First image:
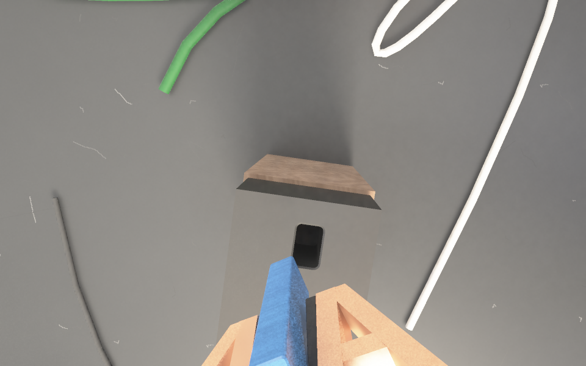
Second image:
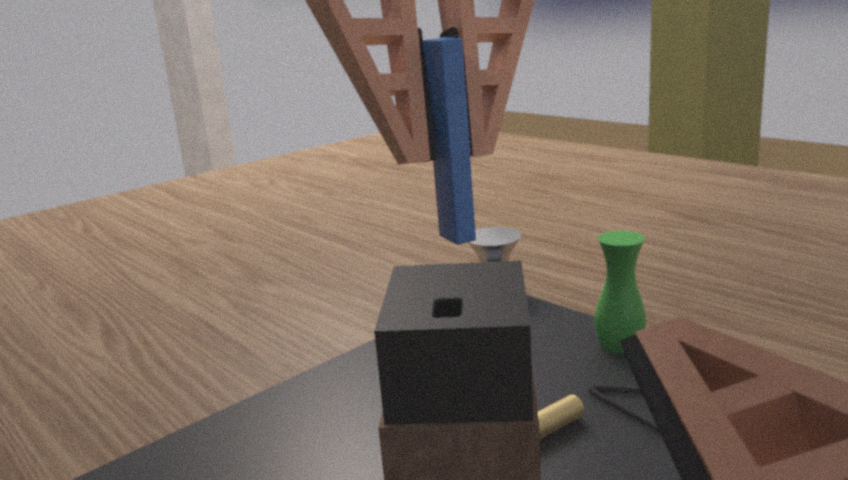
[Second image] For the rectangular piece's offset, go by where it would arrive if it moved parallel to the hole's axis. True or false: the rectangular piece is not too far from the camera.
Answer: False
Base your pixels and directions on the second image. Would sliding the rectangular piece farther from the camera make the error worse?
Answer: Yes
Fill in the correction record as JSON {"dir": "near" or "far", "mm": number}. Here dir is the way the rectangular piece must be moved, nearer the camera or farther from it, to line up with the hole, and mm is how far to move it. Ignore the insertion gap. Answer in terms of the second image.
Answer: {"dir": "near", "mm": 3}
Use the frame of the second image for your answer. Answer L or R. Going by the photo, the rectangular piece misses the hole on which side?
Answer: R
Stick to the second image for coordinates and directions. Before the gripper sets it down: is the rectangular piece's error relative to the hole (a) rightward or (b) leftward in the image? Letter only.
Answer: a
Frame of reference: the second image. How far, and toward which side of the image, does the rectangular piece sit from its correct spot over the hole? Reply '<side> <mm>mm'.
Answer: right 3mm
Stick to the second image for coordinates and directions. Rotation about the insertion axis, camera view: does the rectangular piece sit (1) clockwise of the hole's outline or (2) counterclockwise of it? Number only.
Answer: 2
